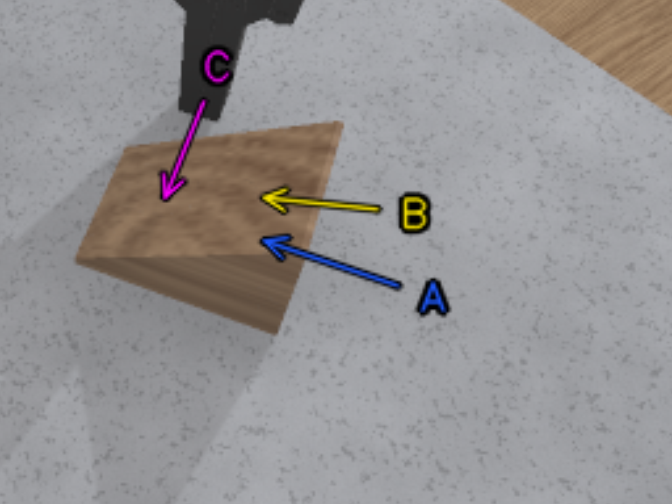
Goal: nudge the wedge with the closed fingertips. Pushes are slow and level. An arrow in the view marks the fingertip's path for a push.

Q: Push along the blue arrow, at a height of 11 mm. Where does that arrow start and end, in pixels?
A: From (398, 285) to (265, 241)

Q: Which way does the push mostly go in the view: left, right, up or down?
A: left

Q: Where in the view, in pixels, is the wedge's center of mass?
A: (230, 219)

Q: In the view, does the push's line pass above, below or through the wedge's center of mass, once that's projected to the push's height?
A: Through it

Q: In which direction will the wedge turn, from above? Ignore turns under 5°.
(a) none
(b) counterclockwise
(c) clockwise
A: a
